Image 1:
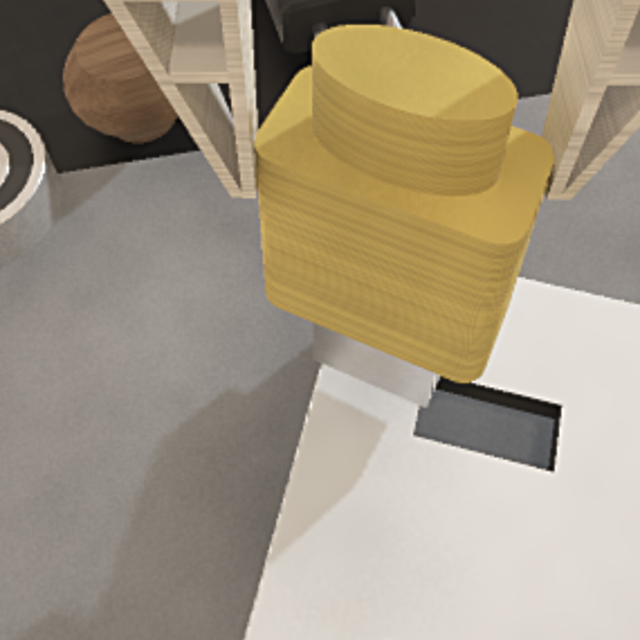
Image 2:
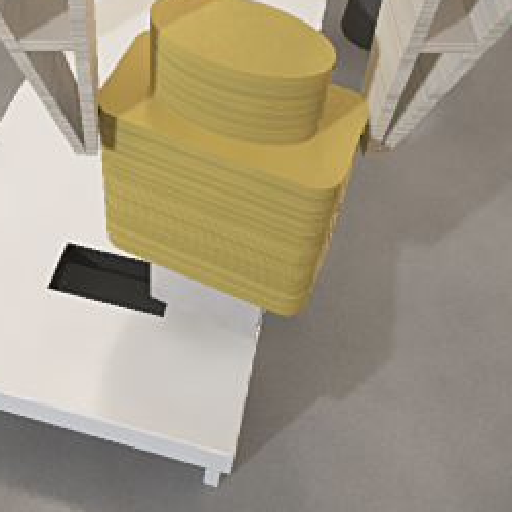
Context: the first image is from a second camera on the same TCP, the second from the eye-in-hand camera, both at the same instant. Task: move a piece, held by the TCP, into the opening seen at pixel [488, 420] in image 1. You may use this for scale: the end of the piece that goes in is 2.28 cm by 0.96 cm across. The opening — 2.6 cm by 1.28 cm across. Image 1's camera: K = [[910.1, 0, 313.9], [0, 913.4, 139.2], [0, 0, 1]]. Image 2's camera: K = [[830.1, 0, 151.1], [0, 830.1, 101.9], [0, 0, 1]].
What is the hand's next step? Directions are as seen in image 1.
Swing the piece's top 5° towards the camera, pivoting on its tip. Roll it 10° counterclockwise, as seen from its top. Shift the piece 22.0 mm right and 2.6 mm towards the camera. Then guide it straight in.
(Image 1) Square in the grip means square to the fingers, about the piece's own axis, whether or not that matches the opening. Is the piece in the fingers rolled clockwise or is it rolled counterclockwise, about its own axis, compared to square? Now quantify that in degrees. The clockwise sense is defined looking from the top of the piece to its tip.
Clockwise, 25°
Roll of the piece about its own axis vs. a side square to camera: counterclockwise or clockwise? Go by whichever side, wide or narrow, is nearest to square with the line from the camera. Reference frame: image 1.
Clockwise
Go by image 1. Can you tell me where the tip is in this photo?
(378, 363)
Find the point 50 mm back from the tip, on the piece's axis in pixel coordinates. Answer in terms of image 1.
(397, 201)
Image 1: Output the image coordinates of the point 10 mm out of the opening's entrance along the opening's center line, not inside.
(495, 401)
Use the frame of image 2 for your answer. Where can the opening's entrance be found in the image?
(113, 278)
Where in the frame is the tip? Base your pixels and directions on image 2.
(209, 299)
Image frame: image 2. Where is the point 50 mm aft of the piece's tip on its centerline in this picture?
(226, 151)
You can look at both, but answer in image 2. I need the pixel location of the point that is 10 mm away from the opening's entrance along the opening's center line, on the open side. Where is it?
(112, 251)
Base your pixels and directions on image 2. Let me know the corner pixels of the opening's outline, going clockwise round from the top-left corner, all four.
(67, 242), (177, 268), (163, 317), (47, 288)
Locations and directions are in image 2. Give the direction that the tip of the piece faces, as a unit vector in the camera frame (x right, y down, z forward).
[0.00, 0.66, 0.76]
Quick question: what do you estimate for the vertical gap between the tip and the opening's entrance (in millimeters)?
6.0 mm
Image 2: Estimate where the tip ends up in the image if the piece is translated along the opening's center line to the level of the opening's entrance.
(207, 315)
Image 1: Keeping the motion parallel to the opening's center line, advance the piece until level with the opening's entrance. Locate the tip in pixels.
(377, 375)
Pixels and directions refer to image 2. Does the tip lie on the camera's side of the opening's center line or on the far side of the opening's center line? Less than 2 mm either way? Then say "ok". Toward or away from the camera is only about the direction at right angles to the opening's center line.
Camera's side
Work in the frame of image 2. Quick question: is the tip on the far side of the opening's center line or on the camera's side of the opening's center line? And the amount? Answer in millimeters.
Camera's side, 7.7 mm
